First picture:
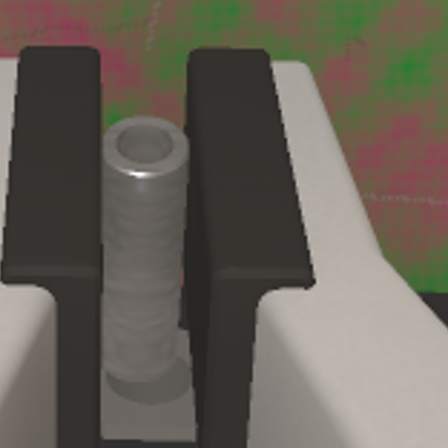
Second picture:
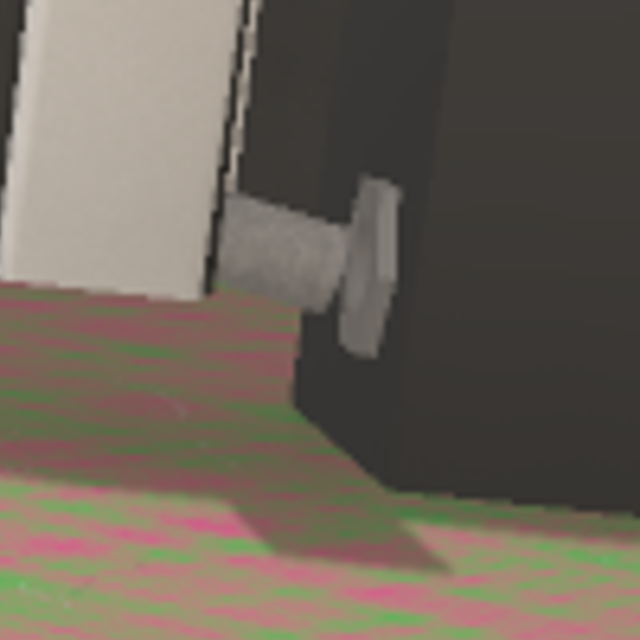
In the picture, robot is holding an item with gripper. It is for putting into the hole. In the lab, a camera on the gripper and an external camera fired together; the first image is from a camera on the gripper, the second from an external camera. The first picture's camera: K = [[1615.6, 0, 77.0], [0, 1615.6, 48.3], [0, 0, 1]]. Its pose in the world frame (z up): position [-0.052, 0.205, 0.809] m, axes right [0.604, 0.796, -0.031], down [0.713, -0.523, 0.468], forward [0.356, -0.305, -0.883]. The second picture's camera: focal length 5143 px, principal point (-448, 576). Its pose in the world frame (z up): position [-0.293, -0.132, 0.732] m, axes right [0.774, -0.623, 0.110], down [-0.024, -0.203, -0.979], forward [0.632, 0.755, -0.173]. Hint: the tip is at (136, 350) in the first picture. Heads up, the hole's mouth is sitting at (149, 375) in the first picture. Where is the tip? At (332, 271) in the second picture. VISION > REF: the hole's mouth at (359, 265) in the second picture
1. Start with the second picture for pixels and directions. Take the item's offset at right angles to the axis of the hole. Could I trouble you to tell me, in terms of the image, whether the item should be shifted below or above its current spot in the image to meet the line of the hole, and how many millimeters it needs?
Above, 1 mm
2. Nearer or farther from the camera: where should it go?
farther
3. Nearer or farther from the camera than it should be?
nearer
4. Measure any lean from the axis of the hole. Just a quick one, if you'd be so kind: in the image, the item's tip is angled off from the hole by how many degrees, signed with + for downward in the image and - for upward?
+11°
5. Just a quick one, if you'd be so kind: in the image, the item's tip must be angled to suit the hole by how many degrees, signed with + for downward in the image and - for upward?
-11°
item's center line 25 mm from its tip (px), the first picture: (144, 148)
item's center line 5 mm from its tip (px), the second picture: (275, 253)
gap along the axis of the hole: 2 mm
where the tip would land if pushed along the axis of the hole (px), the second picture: (361, 274)
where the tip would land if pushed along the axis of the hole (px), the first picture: (136, 371)
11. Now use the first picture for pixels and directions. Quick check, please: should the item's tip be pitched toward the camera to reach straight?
Yes
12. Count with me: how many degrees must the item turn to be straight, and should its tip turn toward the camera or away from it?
11 degrees, toward the camera.
